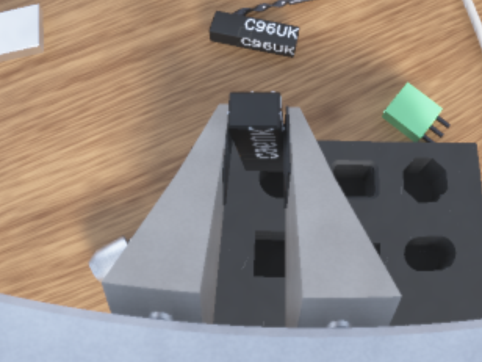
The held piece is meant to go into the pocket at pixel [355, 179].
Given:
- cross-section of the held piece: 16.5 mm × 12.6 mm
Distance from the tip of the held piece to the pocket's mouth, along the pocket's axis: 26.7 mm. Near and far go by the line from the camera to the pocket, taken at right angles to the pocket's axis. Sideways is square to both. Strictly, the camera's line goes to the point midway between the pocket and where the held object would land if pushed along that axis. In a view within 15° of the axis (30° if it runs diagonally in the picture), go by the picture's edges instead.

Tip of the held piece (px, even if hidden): [265, 156]
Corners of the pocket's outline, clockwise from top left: [333, 163], [375, 163], [376, 196], [334, 195]
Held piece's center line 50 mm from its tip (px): [255, 113]
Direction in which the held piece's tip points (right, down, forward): [0.09, 0.46, 0.88]
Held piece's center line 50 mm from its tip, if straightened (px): [270, 104]
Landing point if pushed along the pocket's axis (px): [263, 176]
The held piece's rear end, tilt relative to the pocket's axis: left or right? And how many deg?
Left, 4 degrees
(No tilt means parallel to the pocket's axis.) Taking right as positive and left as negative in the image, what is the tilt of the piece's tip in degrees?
4°
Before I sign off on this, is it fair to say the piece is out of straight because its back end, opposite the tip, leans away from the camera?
No
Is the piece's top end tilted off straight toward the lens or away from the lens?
Toward the lens, 5 degrees.
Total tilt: 7 degrees
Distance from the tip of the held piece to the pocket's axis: 42 mm
